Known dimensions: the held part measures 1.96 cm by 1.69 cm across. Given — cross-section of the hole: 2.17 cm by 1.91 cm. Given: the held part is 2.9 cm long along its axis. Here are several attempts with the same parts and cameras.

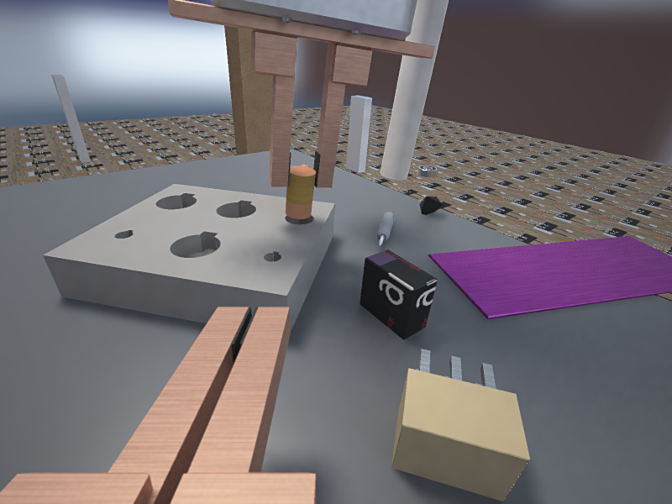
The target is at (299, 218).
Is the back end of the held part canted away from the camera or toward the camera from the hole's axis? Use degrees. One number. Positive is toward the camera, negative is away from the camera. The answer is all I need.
4
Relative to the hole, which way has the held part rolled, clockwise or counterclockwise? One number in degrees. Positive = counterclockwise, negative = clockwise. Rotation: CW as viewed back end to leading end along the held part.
5
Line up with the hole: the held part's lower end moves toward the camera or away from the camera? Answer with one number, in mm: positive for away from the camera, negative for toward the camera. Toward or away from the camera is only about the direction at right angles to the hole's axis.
3.1

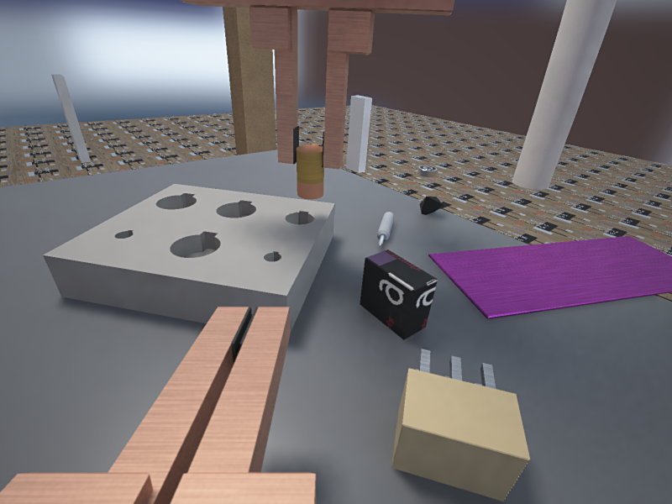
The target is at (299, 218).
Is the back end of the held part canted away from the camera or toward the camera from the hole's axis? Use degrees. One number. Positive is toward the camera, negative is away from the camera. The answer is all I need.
2
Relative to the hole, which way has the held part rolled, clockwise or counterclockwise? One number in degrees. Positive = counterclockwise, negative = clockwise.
-1
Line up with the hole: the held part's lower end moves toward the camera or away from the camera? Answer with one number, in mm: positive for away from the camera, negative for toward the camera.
1.5

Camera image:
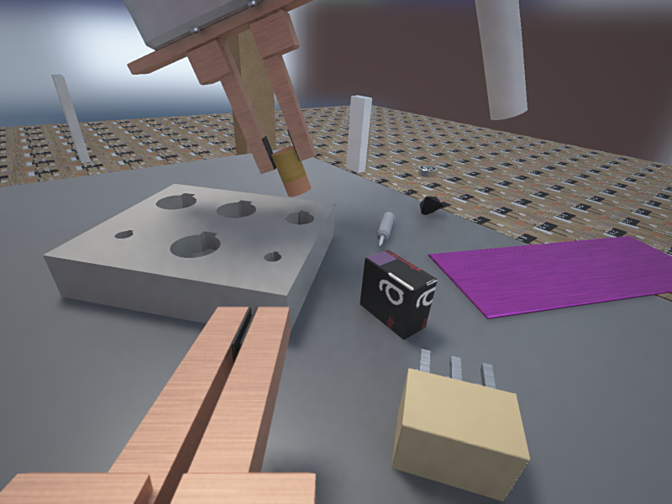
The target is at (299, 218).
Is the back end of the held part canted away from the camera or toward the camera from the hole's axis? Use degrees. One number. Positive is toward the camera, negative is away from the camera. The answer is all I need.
-5
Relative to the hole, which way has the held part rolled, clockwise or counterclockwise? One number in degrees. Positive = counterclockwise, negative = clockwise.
6
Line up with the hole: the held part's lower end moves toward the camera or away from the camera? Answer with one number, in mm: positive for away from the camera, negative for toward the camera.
-13.2

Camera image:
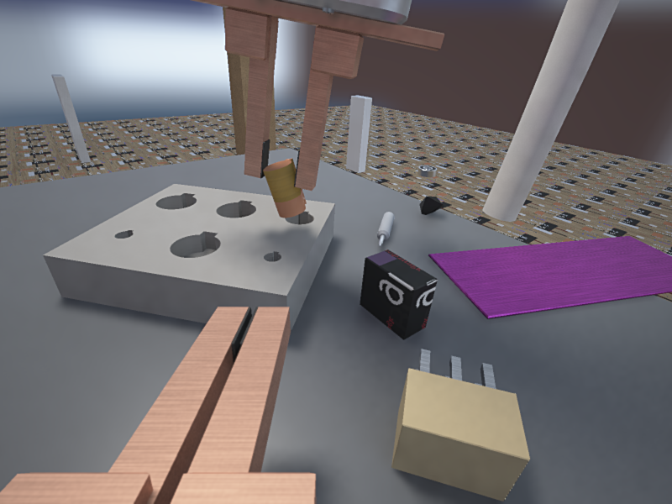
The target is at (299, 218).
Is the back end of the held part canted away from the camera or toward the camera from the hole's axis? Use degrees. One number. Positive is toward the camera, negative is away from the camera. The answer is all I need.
-2
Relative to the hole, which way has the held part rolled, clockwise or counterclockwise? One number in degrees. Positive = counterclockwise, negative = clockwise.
-25
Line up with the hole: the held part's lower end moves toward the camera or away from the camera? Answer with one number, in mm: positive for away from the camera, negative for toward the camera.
17.8

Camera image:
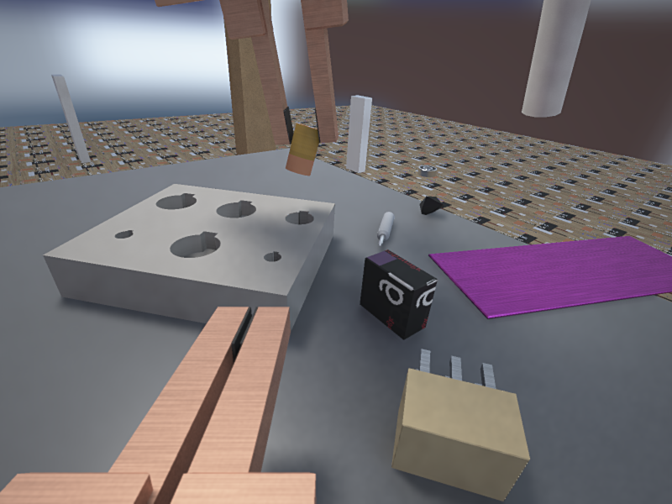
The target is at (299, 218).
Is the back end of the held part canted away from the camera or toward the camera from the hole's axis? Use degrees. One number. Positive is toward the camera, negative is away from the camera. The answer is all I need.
-10
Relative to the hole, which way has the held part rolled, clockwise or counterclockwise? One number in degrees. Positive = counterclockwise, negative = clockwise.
10
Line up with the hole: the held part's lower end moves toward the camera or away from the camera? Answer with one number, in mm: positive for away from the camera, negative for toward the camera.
-11.1

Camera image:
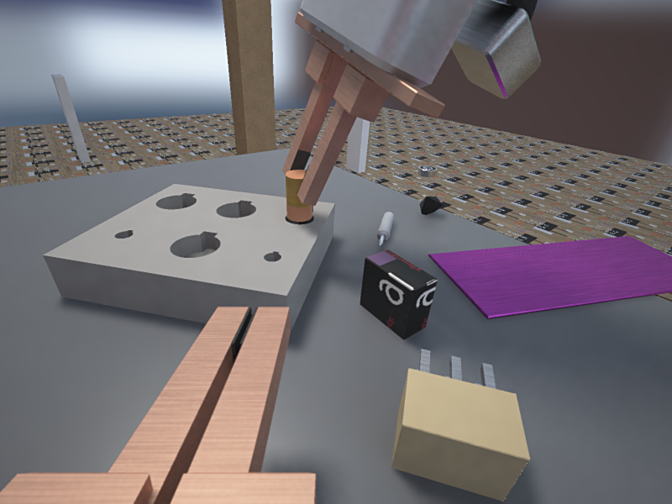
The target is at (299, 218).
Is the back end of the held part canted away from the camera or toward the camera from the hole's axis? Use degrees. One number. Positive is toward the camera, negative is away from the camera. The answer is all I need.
2
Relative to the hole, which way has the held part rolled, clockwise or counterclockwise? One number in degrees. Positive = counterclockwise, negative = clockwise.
-29
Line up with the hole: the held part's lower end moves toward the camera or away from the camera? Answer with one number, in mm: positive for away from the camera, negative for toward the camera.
0.3

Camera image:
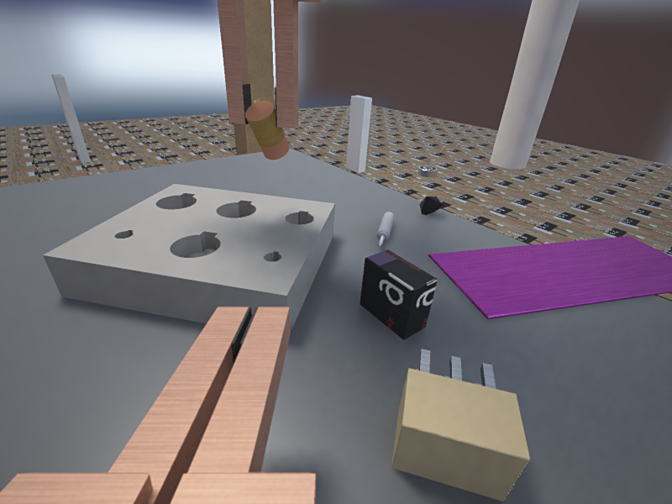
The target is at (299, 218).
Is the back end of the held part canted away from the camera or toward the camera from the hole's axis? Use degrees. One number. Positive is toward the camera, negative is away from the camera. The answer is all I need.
27
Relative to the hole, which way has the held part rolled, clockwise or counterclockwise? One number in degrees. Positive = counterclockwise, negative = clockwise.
28
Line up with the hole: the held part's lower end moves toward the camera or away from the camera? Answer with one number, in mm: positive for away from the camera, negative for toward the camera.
-10.7

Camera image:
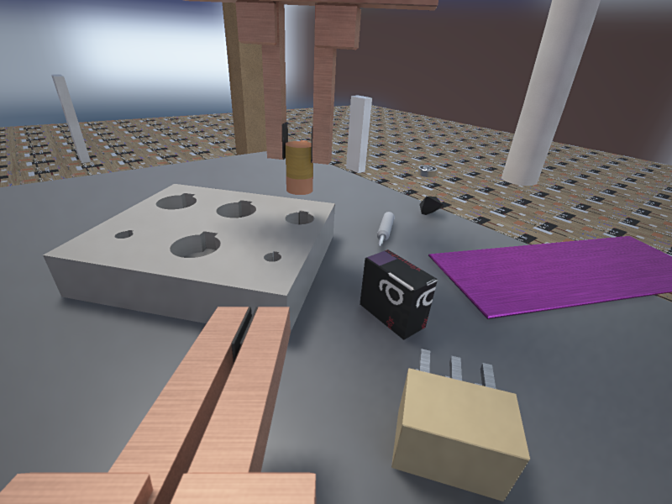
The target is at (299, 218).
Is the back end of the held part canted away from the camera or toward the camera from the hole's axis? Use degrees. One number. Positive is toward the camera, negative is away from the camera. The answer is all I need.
0
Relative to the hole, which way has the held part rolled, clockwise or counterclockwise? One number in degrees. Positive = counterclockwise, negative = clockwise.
0
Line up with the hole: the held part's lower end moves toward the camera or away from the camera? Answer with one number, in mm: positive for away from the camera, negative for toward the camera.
0.0
